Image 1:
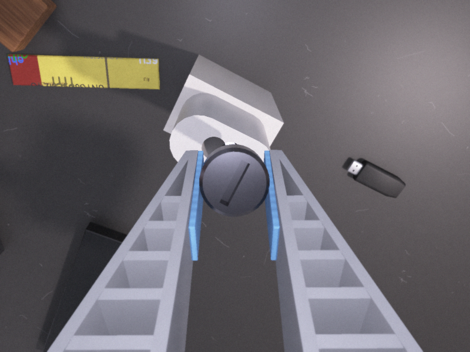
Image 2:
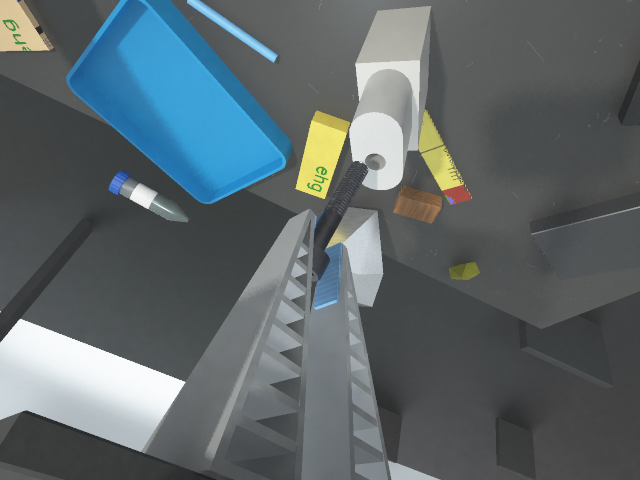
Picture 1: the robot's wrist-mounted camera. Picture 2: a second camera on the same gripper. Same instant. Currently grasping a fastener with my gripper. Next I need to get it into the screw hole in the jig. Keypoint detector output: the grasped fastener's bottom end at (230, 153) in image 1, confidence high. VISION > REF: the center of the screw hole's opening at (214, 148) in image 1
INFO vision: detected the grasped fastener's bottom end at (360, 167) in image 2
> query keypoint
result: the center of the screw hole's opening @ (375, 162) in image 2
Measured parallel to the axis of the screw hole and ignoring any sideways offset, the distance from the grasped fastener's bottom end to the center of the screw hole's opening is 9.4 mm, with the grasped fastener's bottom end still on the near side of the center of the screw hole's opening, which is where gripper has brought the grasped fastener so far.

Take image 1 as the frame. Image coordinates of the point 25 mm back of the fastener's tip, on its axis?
(232, 164)
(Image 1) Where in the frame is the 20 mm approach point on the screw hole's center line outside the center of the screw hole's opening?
(211, 170)
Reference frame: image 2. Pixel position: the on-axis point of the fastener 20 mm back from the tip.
(339, 203)
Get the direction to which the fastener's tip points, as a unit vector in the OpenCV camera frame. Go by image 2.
[0.45, -0.78, 0.44]
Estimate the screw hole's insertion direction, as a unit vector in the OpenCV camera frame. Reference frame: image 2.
[0.26, -0.76, 0.60]
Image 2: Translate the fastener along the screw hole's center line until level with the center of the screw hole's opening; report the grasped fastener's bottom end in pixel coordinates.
(364, 153)
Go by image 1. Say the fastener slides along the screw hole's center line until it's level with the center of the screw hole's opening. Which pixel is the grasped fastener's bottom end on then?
(230, 143)
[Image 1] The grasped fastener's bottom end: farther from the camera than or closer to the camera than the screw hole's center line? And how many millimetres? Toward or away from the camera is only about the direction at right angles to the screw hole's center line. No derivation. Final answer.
2 mm closer
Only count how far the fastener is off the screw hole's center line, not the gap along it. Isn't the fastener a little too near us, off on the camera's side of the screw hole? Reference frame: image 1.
Yes
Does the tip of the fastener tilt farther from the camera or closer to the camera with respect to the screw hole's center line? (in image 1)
Farther
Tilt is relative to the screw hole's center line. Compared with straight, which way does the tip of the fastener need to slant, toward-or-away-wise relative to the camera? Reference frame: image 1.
Toward the camera
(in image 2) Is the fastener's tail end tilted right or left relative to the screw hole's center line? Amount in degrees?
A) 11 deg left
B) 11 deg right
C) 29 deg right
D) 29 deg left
A
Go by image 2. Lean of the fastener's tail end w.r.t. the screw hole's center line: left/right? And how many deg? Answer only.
11 deg left
